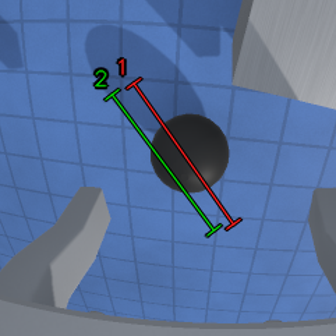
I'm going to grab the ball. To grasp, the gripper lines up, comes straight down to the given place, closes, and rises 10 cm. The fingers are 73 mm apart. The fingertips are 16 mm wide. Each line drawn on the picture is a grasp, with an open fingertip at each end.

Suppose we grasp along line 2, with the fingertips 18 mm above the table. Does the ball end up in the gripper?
Yes.
